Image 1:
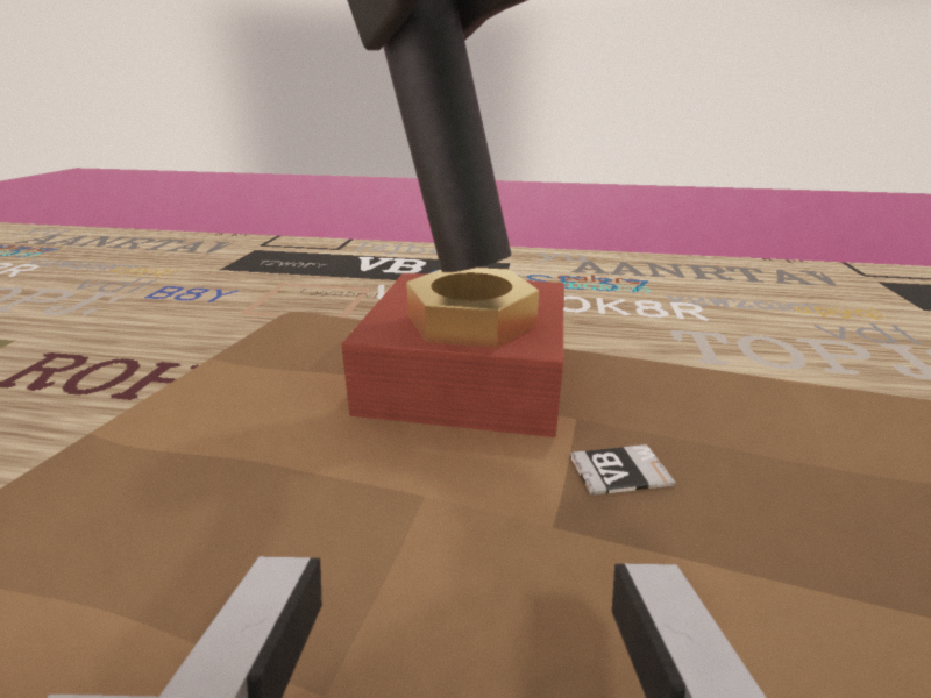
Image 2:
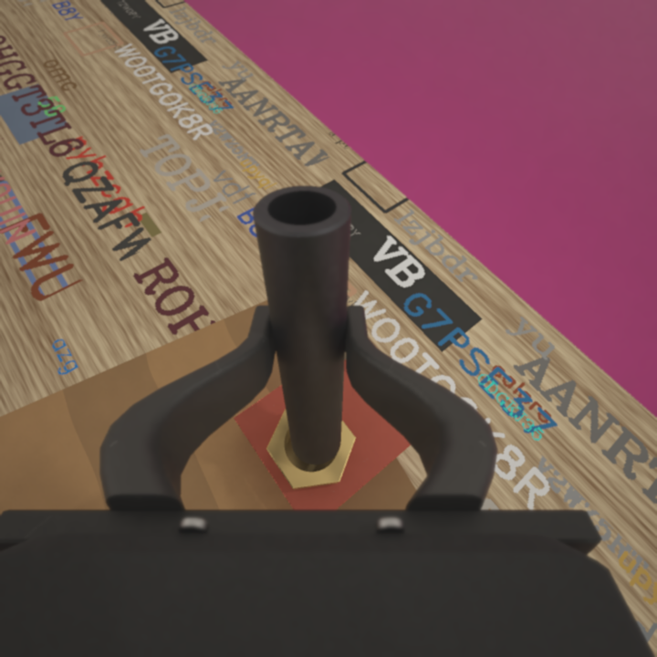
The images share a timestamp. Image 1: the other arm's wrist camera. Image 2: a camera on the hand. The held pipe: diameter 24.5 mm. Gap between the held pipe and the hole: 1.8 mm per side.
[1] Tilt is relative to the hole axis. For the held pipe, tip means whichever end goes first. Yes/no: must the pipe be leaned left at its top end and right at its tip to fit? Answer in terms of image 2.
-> no
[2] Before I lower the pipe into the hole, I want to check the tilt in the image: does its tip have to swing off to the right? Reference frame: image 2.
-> No
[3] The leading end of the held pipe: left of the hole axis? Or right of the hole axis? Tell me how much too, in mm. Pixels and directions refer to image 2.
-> right, 2.1 mm
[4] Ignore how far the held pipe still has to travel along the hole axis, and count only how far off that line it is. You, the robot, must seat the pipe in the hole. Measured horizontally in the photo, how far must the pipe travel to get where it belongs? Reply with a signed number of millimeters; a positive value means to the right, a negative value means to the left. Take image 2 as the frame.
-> -2.1 mm
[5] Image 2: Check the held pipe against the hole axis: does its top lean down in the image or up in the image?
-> up
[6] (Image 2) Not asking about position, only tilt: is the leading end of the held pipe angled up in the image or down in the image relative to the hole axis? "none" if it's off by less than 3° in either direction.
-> down
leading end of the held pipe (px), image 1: [476, 262]
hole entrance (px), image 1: [471, 285]
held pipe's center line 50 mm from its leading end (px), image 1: [439, 107]
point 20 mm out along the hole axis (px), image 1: [472, 227]
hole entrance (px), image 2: [311, 442]
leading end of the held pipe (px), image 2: [316, 440]
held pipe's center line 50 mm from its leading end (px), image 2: [312, 381]
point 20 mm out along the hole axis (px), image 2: [312, 435]
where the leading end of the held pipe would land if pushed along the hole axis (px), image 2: [315, 443]
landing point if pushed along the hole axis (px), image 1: [476, 284]
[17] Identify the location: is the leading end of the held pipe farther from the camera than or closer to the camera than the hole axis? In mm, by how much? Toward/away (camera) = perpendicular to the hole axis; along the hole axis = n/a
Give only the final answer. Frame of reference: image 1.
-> farther, 1.4 mm
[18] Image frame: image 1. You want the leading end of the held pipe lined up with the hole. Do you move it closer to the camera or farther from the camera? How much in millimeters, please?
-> closer, 1.4 mm
